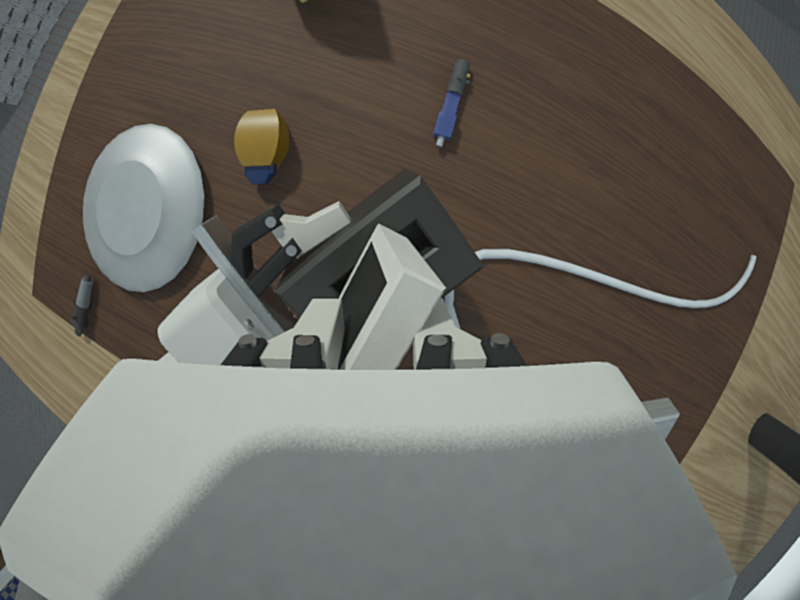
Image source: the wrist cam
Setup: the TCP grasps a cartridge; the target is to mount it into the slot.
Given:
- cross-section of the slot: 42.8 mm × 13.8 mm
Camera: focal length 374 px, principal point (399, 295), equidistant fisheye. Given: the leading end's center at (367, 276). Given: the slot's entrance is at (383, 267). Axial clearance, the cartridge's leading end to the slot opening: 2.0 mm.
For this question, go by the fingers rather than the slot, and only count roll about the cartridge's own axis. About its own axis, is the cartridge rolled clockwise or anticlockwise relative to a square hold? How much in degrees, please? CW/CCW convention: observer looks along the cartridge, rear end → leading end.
clockwise, 30 degrees

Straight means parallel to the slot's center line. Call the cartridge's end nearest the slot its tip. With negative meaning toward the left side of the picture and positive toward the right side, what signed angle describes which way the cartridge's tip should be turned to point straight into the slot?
+2°

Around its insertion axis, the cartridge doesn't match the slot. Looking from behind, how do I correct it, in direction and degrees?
Clockwise by 24°

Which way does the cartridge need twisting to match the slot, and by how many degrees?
Clockwise, 24°

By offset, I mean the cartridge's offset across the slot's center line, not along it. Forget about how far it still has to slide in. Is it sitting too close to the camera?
No

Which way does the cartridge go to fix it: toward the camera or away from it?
Toward the camera, 2 mm.

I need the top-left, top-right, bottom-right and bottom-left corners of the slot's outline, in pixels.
(331, 287), (415, 221), (435, 248), (352, 310)

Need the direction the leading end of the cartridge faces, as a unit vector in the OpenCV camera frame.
[-0.15, -0.36, 0.92]

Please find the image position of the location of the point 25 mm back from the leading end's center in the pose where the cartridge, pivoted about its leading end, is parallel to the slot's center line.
(370, 301)

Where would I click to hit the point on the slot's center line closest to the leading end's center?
(383, 269)

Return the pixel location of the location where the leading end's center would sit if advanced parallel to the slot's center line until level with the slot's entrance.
(367, 274)
